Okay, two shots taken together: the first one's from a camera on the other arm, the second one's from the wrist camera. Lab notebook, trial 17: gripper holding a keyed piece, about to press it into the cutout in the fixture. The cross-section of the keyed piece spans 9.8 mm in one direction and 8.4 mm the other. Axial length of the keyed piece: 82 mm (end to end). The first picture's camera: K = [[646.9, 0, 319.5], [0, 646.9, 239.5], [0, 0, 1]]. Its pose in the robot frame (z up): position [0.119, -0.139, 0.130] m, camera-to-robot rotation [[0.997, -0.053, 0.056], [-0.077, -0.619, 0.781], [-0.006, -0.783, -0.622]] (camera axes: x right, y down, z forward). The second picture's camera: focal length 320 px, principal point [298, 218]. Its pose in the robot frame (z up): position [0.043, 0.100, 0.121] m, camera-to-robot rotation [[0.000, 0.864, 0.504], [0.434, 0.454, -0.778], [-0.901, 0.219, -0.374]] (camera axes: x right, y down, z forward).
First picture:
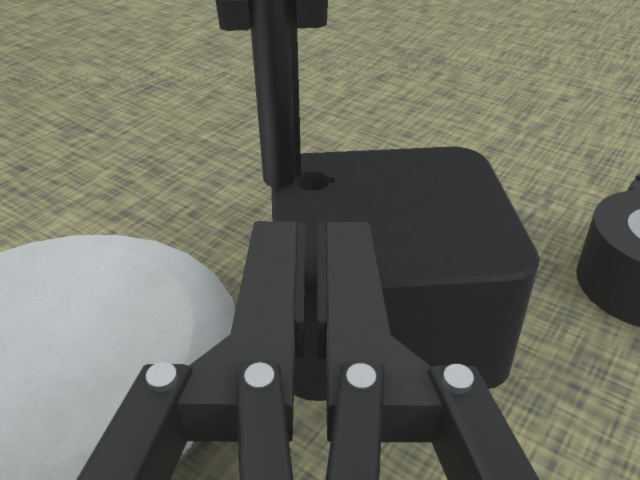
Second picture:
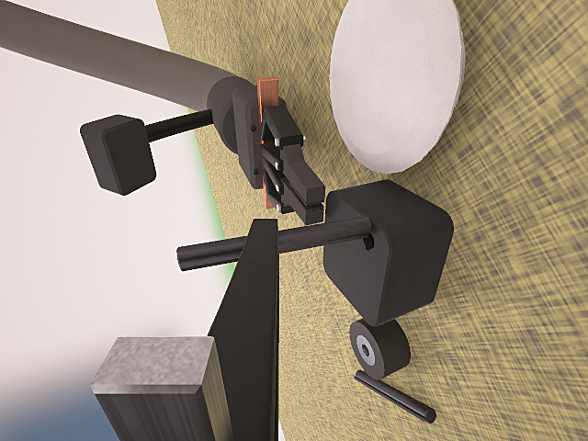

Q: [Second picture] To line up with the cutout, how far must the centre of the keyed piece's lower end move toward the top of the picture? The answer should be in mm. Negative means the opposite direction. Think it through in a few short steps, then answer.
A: Tip at [368, 225], cutout at [368, 240]
Gap along the axis ≈ 1.2 mm
Pushed straight in, it lands at [370, 224]
Its miss has a component of 14.5 px toward the top of the picture
Scale that way ≈ 2.17 px/mm
Offset = 14.5 / 2.17 = 6.7 mm
So: -6.7
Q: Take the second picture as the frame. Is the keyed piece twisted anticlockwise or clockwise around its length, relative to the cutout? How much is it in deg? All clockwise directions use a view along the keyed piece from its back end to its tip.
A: Anticlockwise, 12 degrees
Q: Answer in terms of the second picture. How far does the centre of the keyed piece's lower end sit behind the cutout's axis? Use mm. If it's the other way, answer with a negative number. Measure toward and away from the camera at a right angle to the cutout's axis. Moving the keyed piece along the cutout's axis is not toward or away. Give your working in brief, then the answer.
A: The second picture: tip at [368, 225], cutout at [368, 240]
The first picture: tip at [279, 178], cutout at [312, 181]
Let g be the gap along the axis, d the offset away from the second picture's camera, and s the offset downward in the second picture
s ≈ -6.7 mm
In the second picture it looks -2.0 mm out along the axis: 0.84 g + 0.54 d + 0.01 s = -2.0
In the first picture it looks 0.7 mm out along the axis: 0.84 g - 0.4 d + 0.37 s = 0.7
Solving: g = 1.2 mm, d = -5.4 mm
So: -5.4
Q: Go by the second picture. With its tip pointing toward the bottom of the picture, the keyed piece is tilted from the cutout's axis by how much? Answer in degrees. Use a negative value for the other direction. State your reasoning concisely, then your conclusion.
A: Tip at [368, 225]
50 mm back along its center line: [260, 243]
If it were straight, that would be at [264, 253]
The difference has a component of 11.4 px toward the top of the picture
At about 2.47 px/mm, that's 11.4 / 2.47 = 4.6 mm
Its back end leans asin(4.6 / 50) = 5° that way, so its tip points toward the bottom of the picture
So: 5
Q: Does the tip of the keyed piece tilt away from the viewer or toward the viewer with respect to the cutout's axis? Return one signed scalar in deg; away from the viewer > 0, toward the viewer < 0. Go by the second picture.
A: -6
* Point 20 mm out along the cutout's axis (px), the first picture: [311, 111]
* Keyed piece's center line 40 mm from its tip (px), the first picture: [271, 37]
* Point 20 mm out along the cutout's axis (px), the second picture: [331, 251]
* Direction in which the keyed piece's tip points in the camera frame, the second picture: [0.95, -0.15, 0.26]
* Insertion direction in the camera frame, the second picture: [0.90, -0.22, 0.37]
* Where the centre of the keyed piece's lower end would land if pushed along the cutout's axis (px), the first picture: [279, 182]
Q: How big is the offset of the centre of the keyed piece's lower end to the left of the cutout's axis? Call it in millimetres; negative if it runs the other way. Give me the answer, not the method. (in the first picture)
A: 8.6
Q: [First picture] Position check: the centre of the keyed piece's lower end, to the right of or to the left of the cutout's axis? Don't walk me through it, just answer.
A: Left
